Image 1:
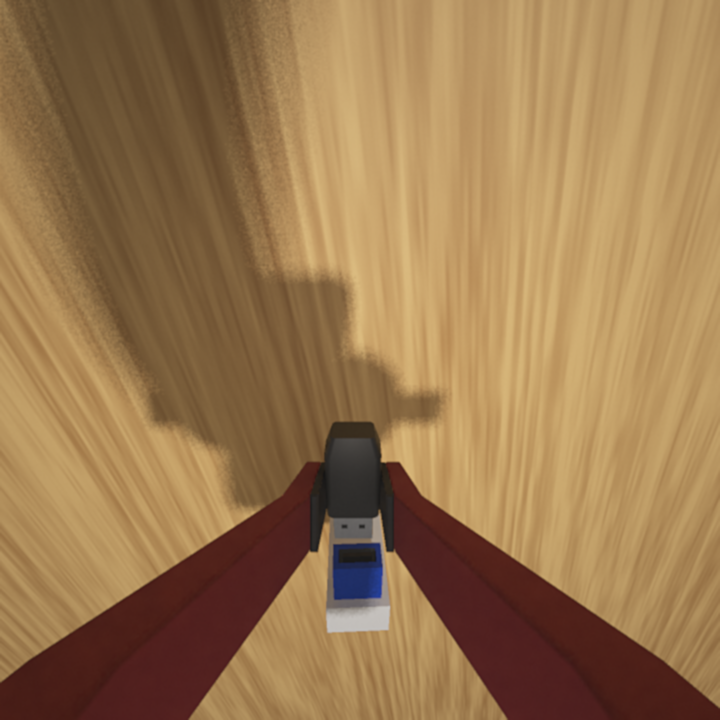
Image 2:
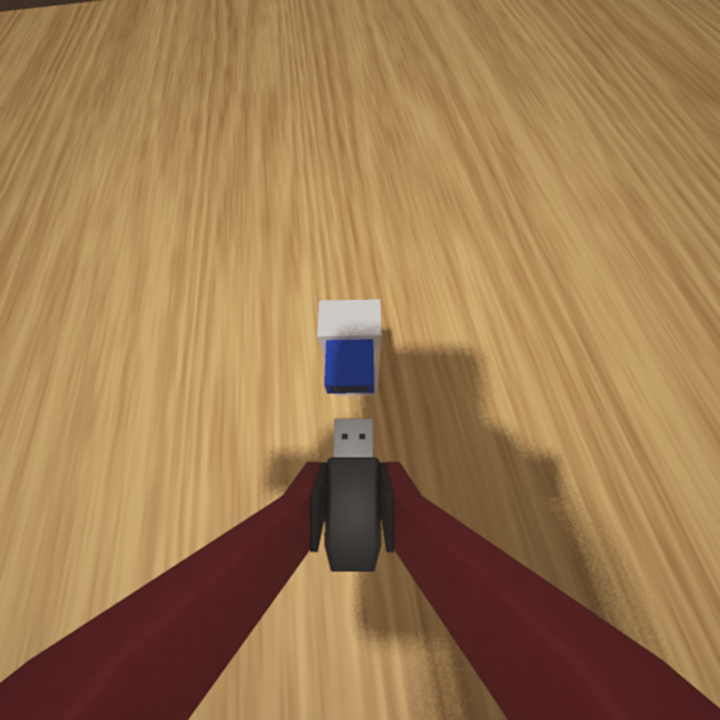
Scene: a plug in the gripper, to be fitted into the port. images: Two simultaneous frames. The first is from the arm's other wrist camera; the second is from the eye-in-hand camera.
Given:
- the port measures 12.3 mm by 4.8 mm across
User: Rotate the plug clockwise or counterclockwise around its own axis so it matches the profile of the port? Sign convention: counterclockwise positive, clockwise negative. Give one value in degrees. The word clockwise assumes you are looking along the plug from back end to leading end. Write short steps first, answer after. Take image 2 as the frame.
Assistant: Across its leading end, its midline runs from [334, 420] to [372, 420]
Matched to the port, that would run from [334, 420] to [372, 419]
So it's rolled about 2° clockwise
Answer: +2
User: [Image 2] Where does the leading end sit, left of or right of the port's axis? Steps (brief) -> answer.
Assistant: Leading end at [353, 420], port at [349, 389]
Gap along the axis ≈ 10.0 mm
Pushed straight in, it lands at [353, 390]
Its miss has a component of 3.8 px right
Scale that way ≈ 3.05 px/mm
Offset = 3.8 / 3.05 = 1.2 mm
Answer: right
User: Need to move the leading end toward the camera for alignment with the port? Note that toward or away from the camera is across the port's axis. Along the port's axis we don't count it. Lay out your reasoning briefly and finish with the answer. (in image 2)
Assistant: Image 2: leading end at [353, 420], port at [349, 389]
Image 1: leading end at [353, 532], port at [357, 555]
Let g be the gap along the axis, d the offset away from image 2's camera, and s the offset to the right in image 2
s ≈ 1.3 mm
In image 2 it looks 9.7 mm out along the axis: 0.94 g + 0.34 d = 9.7
In image 1 it looks 6.2 mm out along the axis: 0.56 g + 0.83 d + 0.01 s = 6.2
Solving: g = 10.1 mm, d = 0.7 mm
Answer: yes
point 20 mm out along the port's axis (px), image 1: [357, 512]
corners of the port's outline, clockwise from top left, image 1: [338, 549], [375, 547], [376, 561], [338, 563]
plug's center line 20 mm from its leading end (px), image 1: [353, 486]
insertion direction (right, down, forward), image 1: [0.00, 0.90, 0.43]
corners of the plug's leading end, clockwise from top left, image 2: [334, 418], [372, 418], [372, 421], [335, 421]
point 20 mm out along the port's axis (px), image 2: [349, 452]
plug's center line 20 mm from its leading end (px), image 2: [353, 487]
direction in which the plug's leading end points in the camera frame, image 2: [0.00, -0.90, 0.43]
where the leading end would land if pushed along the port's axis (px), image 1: [353, 553]
